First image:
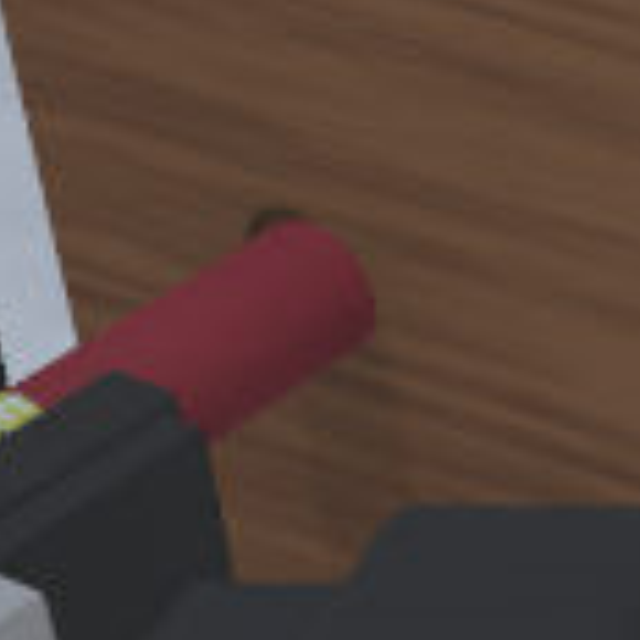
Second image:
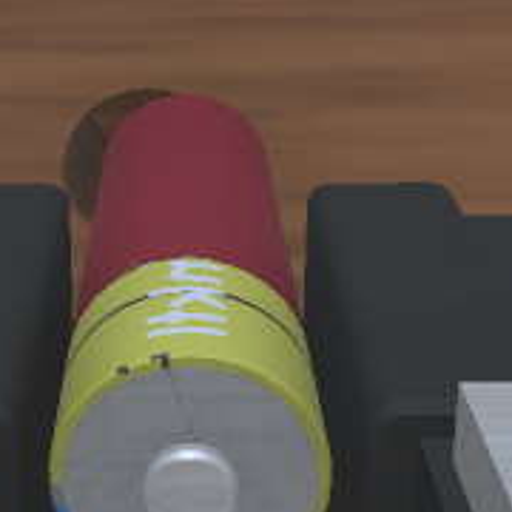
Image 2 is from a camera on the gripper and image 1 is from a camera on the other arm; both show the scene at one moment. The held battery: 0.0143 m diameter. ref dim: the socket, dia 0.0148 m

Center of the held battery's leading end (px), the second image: (185, 173)
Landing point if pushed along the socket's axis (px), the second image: (185, 173)
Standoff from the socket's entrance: 0.2 mm
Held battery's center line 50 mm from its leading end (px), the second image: (189, 484)
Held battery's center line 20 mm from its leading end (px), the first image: (176, 376)

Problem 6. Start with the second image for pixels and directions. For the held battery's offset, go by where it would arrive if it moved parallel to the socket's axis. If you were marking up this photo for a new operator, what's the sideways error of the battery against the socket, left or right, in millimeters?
Right, 3.2 mm
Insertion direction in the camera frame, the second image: [0.02, -0.34, 0.94]
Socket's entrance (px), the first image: (300, 274)
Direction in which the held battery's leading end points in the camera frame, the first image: [0.54, -0.50, 0.67]
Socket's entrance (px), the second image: (148, 172)
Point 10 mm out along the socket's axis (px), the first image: (228, 318)

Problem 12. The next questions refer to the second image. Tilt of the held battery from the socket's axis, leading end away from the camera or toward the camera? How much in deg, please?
0°
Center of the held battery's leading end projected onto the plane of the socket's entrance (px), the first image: (324, 283)
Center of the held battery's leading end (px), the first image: (323, 284)
